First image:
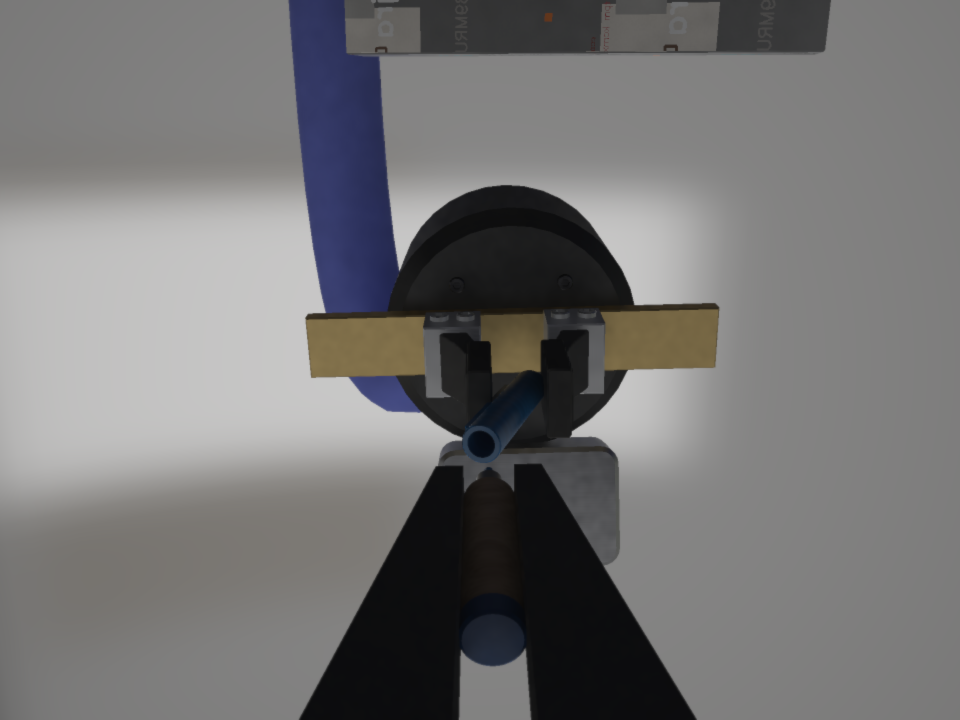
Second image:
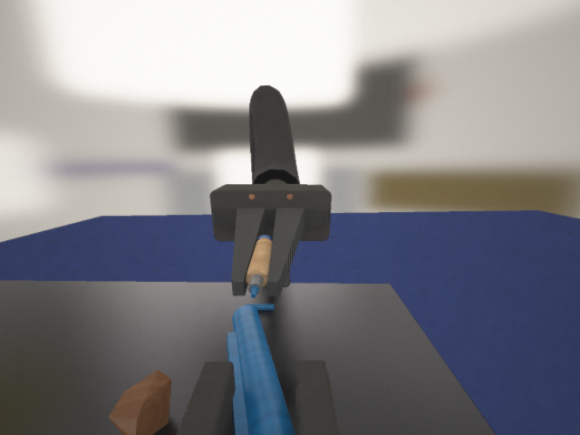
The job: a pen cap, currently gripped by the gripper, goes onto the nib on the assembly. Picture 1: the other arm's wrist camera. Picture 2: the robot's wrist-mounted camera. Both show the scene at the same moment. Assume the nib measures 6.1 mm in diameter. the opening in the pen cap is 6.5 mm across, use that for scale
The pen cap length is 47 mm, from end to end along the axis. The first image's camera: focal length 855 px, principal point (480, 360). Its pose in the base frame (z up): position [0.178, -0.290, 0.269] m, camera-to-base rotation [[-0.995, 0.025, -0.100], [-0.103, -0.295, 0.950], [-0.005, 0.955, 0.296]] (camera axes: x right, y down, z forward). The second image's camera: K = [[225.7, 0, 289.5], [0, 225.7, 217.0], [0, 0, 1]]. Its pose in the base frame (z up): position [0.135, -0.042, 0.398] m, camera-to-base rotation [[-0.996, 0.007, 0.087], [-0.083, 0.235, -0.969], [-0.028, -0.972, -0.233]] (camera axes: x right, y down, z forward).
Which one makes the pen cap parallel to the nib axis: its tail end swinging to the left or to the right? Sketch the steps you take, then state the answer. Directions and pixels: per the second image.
Leading end at (245, 316)
30 mm back along its center line: (260, 390)
If it were straight, that would be at (223, 405)
The difference has a component of 33.0 px to the right
At about 4.2 px/mm, that's 33.0 / 4.2 = 7.9 mm
Its tail end leans asin(7.9 / 30) = 15° that way, so its leading end points to the left
So: left
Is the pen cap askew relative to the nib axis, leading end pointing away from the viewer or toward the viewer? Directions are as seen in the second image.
away
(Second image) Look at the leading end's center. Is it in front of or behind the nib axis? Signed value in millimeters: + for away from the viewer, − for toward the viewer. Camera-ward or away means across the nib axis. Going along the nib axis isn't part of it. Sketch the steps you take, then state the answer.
Leading end at (245, 316), nib at (253, 296)
Gap along the axis ≈ 10.0 mm
Pushed straight on, it lands at (249, 299)
Its miss has a component of 3.8 px away from the viewer
Scale that way ≈ 2.12 px/mm
Offset = 3.8 / 2.12 = 1.8 mm
So: 1.8
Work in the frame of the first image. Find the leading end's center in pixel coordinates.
(481, 444)
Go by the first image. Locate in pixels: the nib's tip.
(488, 470)
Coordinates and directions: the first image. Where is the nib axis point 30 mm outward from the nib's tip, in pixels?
(487, 414)
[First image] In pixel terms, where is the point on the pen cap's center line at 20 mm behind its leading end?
(504, 416)
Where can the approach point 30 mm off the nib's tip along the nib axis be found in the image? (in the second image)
(238, 362)
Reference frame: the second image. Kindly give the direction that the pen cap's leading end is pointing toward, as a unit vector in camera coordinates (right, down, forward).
[-0.31, -0.18, 0.93]
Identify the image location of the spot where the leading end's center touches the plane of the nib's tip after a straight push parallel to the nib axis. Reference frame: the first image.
(481, 464)
